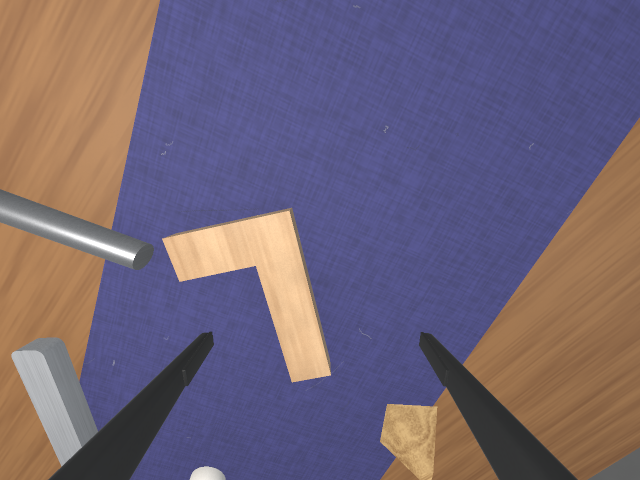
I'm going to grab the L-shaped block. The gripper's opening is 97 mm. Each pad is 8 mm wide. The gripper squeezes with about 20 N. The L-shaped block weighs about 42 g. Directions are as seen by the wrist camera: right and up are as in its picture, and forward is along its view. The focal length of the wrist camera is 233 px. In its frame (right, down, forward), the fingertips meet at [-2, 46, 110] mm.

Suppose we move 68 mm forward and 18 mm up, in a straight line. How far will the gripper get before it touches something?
About 57 mm
